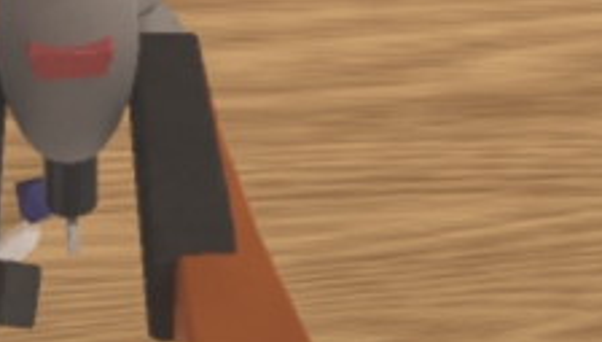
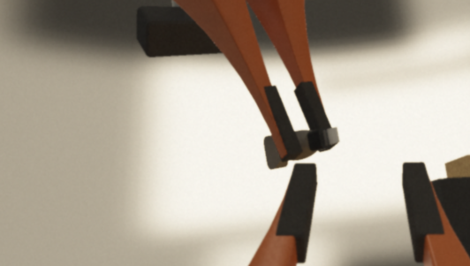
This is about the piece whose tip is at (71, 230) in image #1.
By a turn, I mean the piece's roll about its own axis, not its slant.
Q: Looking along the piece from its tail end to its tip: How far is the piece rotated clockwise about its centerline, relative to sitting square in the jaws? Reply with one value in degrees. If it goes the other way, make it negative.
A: -4
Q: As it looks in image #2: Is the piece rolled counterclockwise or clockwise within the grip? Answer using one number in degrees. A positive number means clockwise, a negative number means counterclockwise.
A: +4
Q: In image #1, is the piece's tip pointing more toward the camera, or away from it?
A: away
